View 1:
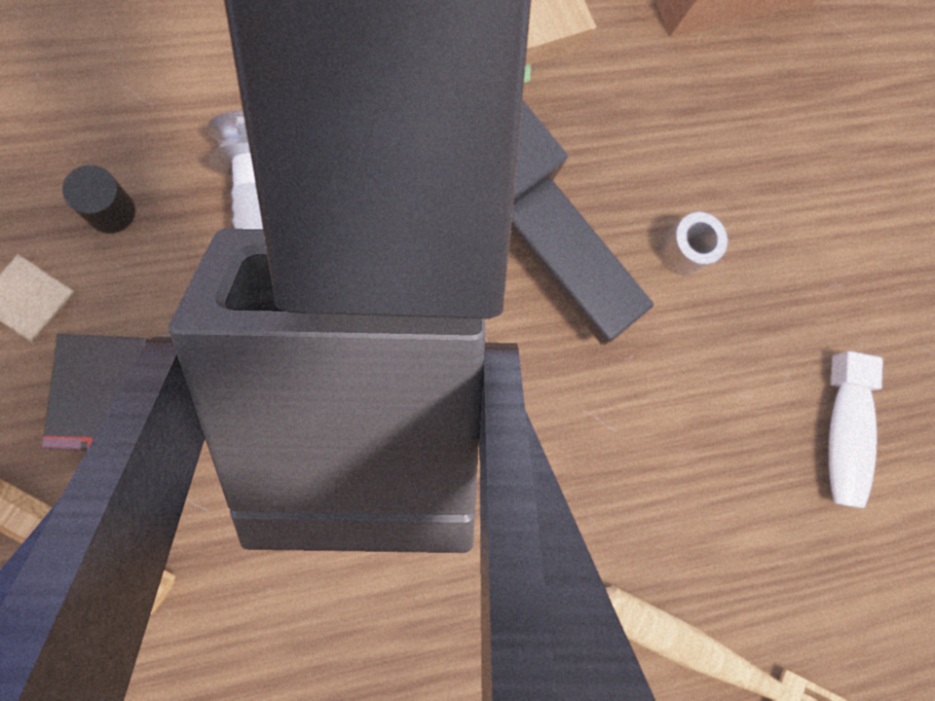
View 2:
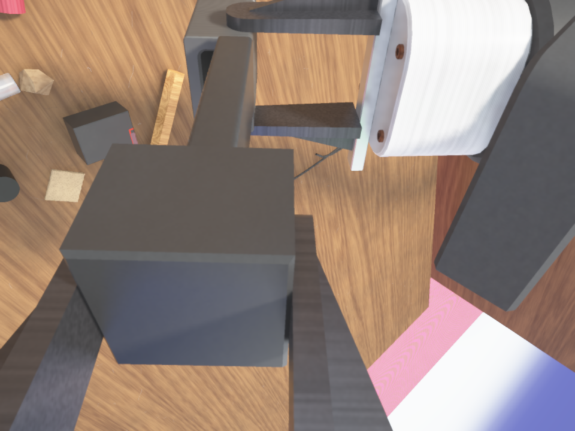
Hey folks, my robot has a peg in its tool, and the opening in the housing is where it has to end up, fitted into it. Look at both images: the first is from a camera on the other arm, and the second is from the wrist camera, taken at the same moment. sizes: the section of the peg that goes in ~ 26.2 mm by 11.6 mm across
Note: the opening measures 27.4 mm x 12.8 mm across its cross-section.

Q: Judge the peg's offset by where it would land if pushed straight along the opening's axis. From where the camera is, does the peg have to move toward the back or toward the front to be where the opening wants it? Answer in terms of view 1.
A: back
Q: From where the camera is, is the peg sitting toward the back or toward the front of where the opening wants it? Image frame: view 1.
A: front
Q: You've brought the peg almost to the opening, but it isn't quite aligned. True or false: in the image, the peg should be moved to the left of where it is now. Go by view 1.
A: True
